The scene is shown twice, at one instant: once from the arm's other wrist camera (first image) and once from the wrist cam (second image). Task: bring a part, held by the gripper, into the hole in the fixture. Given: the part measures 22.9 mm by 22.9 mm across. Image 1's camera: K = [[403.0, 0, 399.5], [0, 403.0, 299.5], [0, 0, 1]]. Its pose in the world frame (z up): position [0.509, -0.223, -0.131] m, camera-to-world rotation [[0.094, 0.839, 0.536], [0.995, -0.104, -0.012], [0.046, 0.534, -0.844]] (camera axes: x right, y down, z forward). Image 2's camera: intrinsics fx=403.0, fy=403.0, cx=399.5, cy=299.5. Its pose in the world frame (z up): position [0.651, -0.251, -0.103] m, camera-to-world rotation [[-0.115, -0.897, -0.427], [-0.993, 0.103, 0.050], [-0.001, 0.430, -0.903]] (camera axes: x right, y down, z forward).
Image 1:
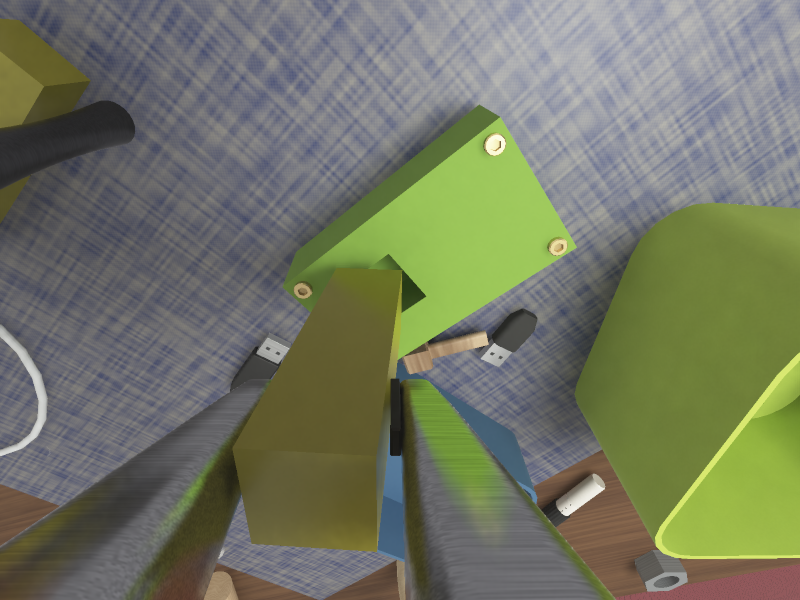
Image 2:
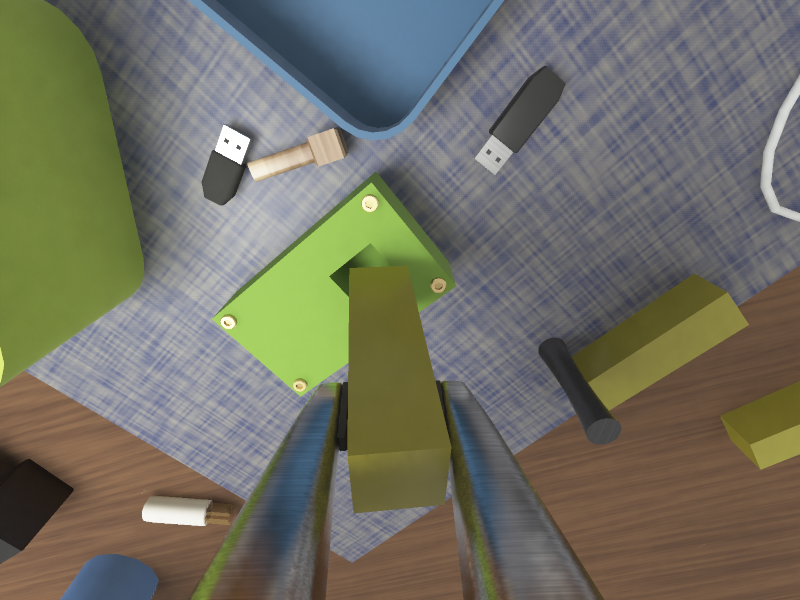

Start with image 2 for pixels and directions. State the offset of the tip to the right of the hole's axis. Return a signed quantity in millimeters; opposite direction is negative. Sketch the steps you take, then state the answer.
Tip at [379, 291], hole at [367, 280]
Gap along the axis ≈ 7.4 mm
Pushed straight in, it lands at [380, 284]
Its miss has a component of 12.8 px to the right
Scale that way ≈ 2.36 px/mm
Offset = 12.8 / 2.36 = 5.4 mm
Answer: 5.4

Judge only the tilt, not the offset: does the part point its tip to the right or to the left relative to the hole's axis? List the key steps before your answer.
Tip at [379, 291]
50 mm back along its center line: [388, 378]
If it were straight, that would be at [371, 360]
The difference has a component of 20.3 px to the right
At about 3.32 px/mm, that's 20.3 / 3.32 = 6.1 mm
Its back end leans asin(6.1 / 50) = 7° that way, so its tip points to the left
Answer: Left

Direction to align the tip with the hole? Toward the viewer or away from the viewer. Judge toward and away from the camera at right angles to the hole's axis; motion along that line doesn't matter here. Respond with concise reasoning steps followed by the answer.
Image 2: tip at [379, 291], hole at [367, 280]
Image 1: tip at [369, 298], hole at [383, 292]
Let g be the gap along the axis, d the offset away from image 2's camera, and s the offset to the right in image 2
s ≈ 5.4 mm
In image 2 it looks 3.6 mm out along the axis: 0.39 g + 0.92 d - 0.04 s = 3.6
In image 1 it looks 2.1 mm out along the axis: 0.52 g - 0.84 d - 0.16 s = 2.1
Solving: g = 7.4 mm, d = 1.0 mm
Answer: Toward

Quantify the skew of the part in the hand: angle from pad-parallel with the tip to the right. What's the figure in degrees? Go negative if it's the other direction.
-4

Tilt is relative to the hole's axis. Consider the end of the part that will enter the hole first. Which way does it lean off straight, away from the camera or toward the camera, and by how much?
Toward the camera, 7°
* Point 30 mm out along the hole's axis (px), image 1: [385, 342]
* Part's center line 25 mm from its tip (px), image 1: [359, 332]
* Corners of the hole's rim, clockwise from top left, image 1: [340, 289], [388, 253], [426, 296], [379, 327]
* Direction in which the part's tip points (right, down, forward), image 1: [0.05, -0.41, 0.91]
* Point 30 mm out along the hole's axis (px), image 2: [361, 312]
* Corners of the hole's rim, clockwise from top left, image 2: [328, 276], [370, 242], [406, 283], [365, 314]
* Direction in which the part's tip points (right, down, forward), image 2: [-0.10, -0.55, 0.83]
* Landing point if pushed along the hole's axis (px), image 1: [370, 288]
